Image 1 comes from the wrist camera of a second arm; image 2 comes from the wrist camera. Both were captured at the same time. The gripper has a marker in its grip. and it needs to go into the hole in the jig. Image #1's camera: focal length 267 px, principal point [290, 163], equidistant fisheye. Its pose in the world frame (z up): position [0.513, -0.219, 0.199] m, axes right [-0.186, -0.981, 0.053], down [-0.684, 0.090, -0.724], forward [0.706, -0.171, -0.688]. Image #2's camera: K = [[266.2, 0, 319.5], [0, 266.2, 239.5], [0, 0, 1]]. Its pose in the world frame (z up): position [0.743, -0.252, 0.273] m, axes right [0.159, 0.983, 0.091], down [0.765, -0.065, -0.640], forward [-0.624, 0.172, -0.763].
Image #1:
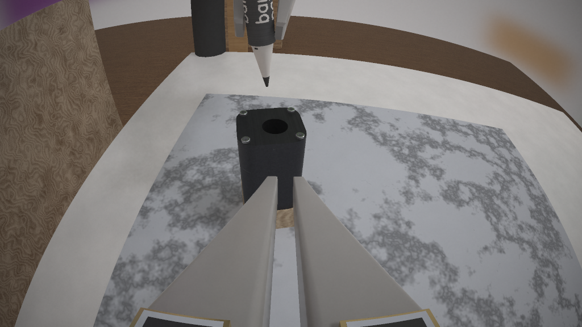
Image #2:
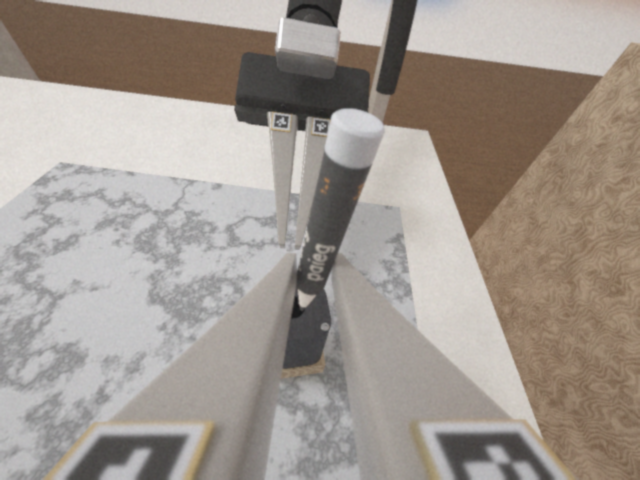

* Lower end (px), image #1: [267, 86]
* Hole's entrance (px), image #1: [275, 126]
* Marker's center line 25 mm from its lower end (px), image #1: [263, 51]
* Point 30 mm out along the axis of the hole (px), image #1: [275, 86]
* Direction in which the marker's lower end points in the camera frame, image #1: [0.05, 0.69, 0.72]
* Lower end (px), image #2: [301, 309]
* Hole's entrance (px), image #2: [293, 307]
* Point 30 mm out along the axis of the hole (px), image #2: [293, 285]
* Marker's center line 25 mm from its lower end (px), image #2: [308, 288]
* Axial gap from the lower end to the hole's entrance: 23.4 mm
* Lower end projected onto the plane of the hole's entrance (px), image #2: [300, 324]
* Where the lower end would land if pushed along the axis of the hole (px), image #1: [267, 115]

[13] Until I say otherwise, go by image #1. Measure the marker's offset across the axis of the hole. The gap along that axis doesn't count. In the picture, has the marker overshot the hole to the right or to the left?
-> It has overshot to the left.

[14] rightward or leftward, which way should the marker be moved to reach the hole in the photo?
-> rightward

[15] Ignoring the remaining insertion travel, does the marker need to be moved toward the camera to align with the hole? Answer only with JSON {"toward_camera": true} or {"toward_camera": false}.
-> {"toward_camera": true}

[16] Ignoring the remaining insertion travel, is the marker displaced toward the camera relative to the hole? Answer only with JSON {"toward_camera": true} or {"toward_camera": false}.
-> {"toward_camera": false}

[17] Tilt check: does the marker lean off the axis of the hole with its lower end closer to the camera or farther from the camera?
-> Farther

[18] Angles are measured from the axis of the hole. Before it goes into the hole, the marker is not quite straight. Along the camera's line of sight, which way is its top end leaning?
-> Toward the camera

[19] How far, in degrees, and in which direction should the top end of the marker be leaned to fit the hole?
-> 6° to the right

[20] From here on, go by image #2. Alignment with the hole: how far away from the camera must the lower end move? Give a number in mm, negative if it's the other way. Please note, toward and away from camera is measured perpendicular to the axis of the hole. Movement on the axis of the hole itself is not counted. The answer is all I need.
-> 12.8

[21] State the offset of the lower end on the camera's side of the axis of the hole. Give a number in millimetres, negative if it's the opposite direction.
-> 12.8
